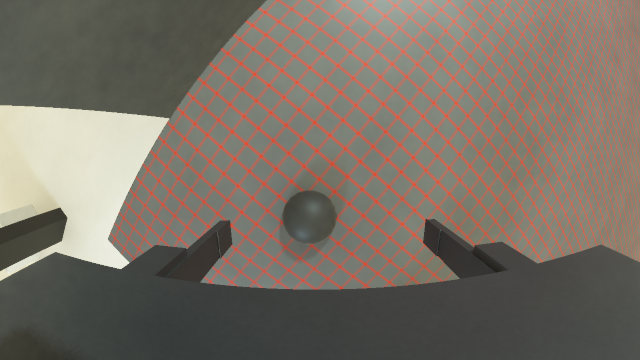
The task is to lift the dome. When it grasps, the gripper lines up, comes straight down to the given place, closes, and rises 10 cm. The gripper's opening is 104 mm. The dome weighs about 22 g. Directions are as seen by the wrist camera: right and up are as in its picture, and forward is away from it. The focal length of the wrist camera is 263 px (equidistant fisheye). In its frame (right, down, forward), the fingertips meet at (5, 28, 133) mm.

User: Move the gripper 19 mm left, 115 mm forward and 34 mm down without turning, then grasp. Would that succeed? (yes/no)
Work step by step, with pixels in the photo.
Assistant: Open fingertips: (252, 242) and (358, 243)
Their height above the table: 2 mm
Way in: clear.
The fingers overlap it by 14 mm from their tips.
They only catch its edge, so the first finger pushes it aside.
Answer: no

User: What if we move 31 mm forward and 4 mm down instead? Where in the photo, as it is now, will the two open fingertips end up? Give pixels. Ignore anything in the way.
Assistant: (246, 229) and (406, 228)

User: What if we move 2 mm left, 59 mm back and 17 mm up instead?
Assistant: (165, 212) and (485, 211)

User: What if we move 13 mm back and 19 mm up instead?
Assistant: (220, 198) and (434, 198)

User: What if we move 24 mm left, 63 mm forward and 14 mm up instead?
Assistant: (228, 197) and (362, 198)

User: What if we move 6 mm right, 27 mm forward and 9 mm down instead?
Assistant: (254, 239) and (416, 237)

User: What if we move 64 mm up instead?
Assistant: (232, 112) and (423, 113)

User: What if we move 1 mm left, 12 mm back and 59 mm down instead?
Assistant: (232, 337) and (420, 335)
